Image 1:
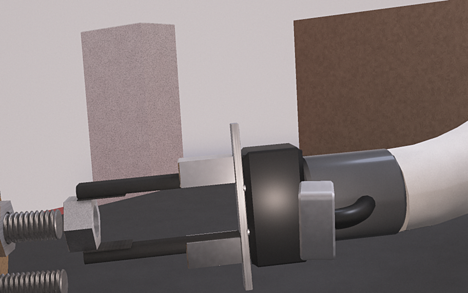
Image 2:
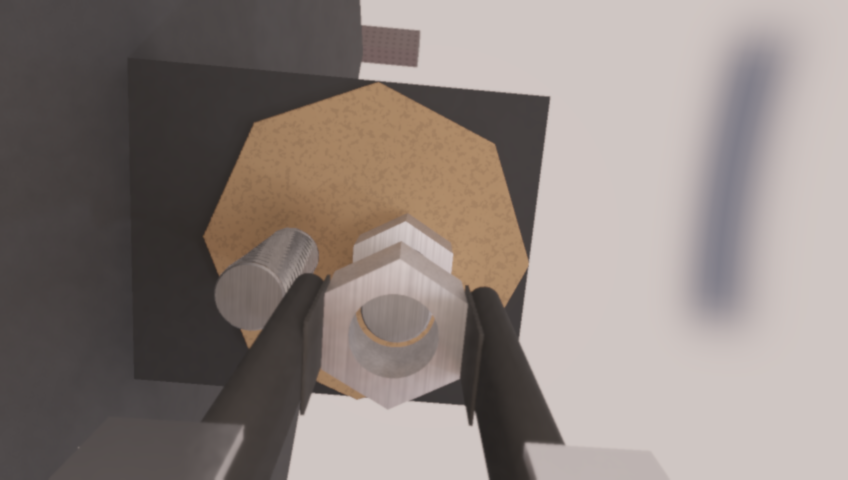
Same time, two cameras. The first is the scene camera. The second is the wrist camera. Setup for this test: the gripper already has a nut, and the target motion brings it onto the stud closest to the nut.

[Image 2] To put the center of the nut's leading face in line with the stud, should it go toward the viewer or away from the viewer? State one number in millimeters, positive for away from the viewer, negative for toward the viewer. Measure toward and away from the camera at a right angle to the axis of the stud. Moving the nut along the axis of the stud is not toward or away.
2.7
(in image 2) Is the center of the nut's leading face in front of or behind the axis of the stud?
in front
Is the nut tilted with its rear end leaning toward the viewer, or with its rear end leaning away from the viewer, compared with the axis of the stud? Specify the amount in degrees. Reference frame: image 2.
away, 1 deg
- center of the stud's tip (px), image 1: (59, 224)
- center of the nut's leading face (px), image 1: (69, 224)
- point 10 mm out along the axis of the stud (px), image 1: (72, 223)
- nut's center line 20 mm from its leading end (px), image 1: (95, 221)
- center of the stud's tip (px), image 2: (395, 309)
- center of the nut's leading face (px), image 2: (395, 310)
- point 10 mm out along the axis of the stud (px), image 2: (394, 320)
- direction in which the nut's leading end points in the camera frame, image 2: [-0.03, -0.23, 0.97]
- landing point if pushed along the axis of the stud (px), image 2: (397, 301)
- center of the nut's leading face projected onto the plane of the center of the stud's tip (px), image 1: (58, 224)
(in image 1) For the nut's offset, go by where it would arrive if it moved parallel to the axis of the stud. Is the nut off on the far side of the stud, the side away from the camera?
No
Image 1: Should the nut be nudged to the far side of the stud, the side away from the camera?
Yes
